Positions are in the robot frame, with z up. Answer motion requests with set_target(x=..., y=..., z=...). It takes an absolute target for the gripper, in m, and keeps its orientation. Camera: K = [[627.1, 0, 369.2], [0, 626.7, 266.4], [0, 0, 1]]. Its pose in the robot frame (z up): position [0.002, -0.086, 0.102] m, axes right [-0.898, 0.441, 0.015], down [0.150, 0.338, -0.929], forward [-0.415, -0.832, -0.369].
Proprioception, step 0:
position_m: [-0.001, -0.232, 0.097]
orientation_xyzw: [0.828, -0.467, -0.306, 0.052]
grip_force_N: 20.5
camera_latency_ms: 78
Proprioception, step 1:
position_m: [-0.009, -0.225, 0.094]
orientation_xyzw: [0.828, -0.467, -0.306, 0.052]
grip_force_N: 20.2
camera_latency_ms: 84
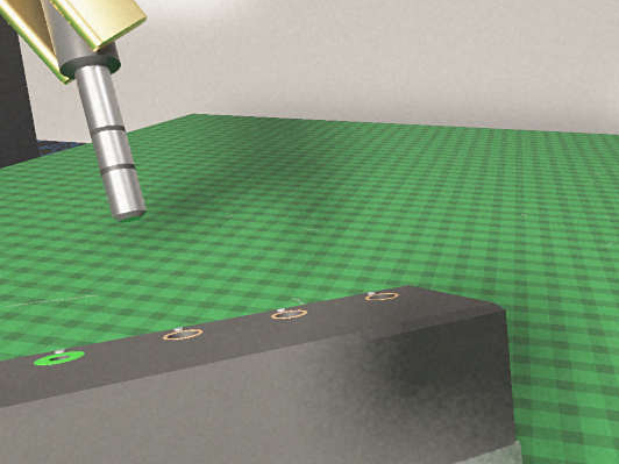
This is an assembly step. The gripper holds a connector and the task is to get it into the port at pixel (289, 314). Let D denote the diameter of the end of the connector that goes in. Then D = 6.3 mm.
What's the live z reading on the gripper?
0.094
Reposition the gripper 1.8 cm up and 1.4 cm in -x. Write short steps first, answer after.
Now at [-0.009, -0.225, 0.094]
Move by [-0.014, 0.000, 0.018]
x: -0.009 - 0.014 = -0.023
y: -0.225 + 0.000 = -0.225
z: 0.094 + 0.018 = 0.112
So: set_target(x=-0.023, y=-0.225, z=0.112)
